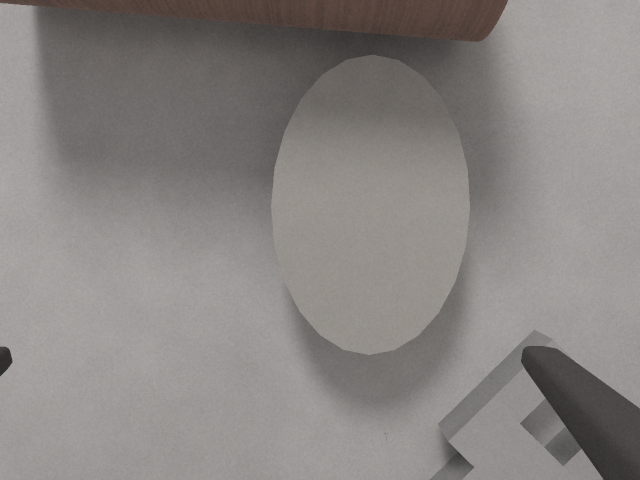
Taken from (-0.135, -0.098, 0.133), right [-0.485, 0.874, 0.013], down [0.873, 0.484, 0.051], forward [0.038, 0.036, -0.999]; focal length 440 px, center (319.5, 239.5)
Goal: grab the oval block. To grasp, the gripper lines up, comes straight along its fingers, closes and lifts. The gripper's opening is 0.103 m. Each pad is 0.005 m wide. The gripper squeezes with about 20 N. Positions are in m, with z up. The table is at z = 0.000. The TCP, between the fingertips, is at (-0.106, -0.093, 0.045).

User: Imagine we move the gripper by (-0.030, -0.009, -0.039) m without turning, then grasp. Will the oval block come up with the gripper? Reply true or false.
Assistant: true

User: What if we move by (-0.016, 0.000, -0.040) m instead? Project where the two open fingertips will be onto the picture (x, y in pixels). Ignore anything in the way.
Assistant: (131, 265) and (483, 266)
